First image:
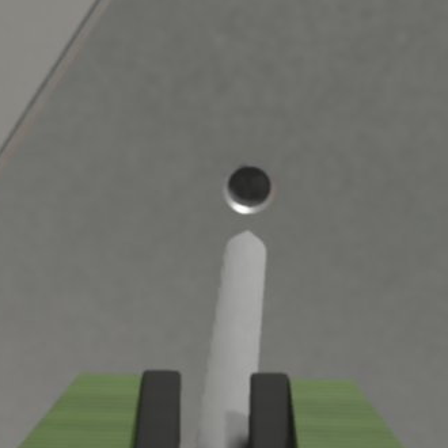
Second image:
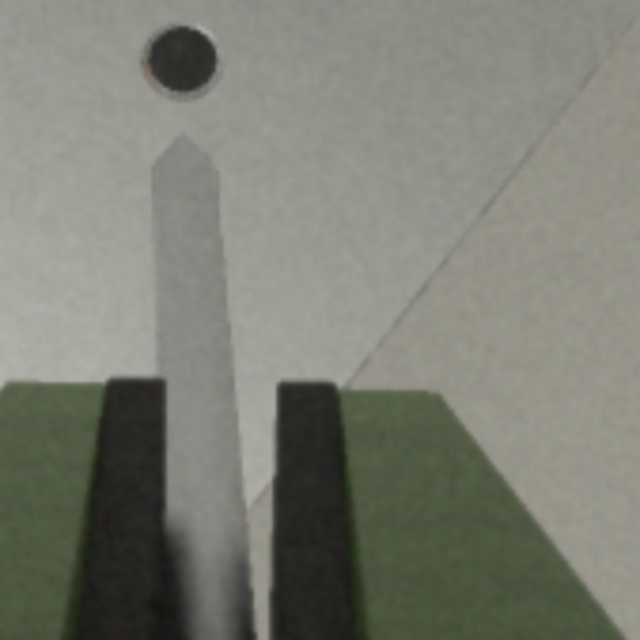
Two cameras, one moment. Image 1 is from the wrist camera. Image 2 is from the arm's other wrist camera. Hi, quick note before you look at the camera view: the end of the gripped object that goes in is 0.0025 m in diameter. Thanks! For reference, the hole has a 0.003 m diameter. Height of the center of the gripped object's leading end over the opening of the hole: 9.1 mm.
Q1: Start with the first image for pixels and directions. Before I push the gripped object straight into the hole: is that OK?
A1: Yes. It's lined up and straight, so push it straight in.
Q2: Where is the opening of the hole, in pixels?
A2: x=249, y=188
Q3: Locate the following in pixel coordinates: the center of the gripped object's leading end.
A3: x=247, y=233
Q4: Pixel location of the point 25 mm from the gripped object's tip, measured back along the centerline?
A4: x=228, y=401
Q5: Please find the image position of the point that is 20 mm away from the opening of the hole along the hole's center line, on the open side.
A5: x=246, y=300
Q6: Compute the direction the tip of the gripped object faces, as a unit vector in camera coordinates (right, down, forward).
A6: [0.08, -0.37, 0.92]
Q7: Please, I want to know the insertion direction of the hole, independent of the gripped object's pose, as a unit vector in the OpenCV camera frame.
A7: [0.06, -0.39, 0.92]
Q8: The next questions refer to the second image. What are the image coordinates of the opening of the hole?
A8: x=182, y=62
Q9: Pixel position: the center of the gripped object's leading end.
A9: x=182, y=138
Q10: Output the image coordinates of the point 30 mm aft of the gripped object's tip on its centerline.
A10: x=203, y=540
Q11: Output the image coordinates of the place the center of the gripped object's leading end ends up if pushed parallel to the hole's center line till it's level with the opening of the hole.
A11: x=183, y=62
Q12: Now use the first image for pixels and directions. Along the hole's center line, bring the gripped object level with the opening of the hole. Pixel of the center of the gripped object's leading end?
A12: x=248, y=188
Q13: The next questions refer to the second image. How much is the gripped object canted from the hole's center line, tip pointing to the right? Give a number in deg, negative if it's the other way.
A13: -2
